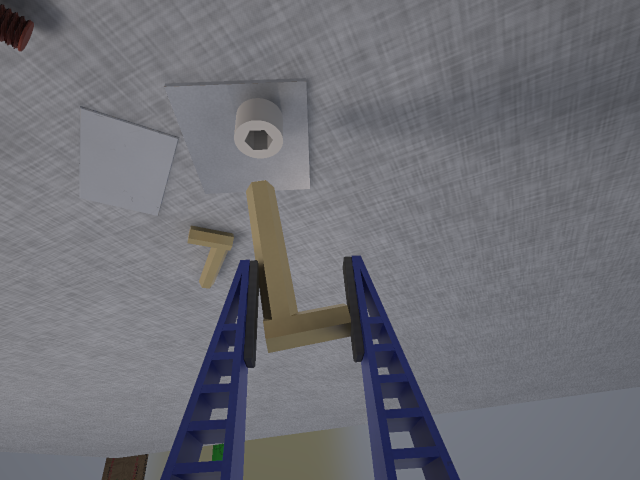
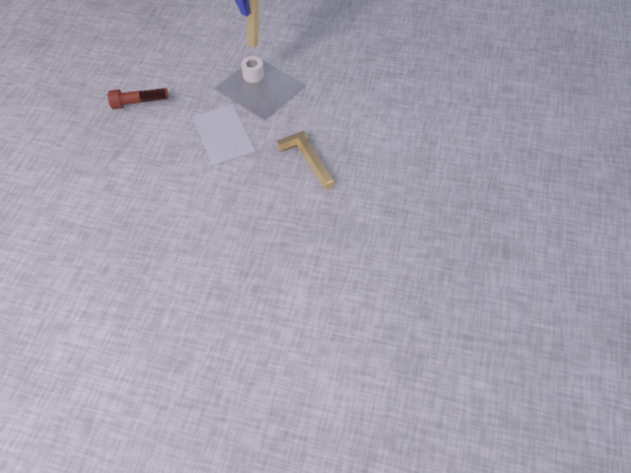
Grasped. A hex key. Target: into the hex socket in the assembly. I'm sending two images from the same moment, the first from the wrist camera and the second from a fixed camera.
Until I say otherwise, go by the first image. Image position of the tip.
[259, 188]

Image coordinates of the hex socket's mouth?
[258, 140]

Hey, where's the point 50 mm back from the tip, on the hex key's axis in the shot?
[282, 323]

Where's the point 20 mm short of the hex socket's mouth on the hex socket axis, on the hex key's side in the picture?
[256, 179]

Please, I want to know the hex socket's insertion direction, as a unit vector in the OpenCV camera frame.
[-0.06, -0.82, 0.56]

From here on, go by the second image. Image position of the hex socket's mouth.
[251, 63]

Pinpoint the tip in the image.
[252, 44]

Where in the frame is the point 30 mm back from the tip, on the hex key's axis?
[252, 10]

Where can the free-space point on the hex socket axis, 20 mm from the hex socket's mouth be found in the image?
[248, 44]

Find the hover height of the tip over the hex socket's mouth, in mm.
20.9 mm

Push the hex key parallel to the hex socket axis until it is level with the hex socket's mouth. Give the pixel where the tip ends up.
[255, 64]

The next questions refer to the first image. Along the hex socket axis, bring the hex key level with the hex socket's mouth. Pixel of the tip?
[261, 147]

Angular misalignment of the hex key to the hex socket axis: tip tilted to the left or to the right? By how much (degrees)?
left, 8.8 degrees

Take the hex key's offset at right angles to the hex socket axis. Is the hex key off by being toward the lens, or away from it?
Away from the lens, 3.1 mm.

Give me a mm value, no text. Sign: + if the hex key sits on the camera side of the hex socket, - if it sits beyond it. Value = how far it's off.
-3.1

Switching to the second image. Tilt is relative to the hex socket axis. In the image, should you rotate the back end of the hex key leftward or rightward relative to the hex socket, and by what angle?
Leftward, 7.9°

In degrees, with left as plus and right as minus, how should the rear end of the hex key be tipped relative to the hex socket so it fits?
+7.9°
